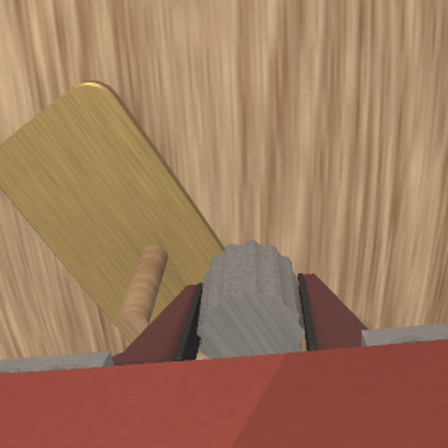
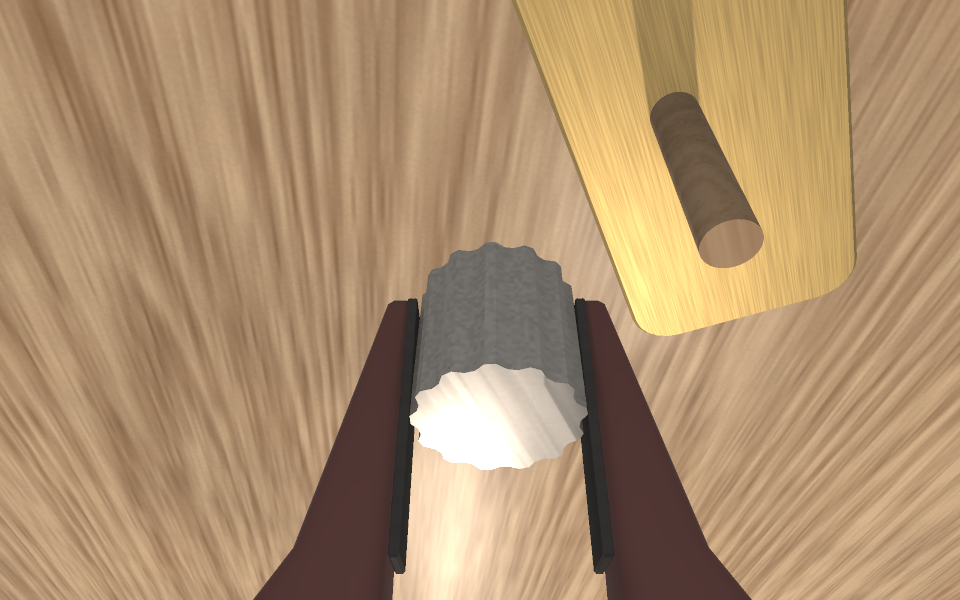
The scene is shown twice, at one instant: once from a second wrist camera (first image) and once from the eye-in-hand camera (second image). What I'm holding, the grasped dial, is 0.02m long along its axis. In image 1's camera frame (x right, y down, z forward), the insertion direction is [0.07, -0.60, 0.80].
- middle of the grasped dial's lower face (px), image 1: (250, 281)
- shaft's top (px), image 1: (131, 323)
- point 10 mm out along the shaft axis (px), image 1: (123, 349)
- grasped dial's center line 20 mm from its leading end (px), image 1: (251, 336)
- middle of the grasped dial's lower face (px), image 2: (497, 300)
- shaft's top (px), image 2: (731, 244)
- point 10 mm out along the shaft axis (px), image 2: (754, 298)
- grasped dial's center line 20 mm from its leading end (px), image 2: (498, 420)
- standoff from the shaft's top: 1 mm
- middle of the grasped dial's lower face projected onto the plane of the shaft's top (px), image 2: (497, 295)
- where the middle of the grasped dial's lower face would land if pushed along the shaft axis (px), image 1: (250, 279)
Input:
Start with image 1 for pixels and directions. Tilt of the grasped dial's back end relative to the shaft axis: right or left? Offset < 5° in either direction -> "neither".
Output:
neither
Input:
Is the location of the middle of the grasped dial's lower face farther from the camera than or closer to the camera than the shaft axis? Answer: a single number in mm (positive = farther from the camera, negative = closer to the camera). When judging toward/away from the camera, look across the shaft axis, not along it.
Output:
-19
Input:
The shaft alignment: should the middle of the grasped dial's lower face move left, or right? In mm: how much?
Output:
left, 25 mm
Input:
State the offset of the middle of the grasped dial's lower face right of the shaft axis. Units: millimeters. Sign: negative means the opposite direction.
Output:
25
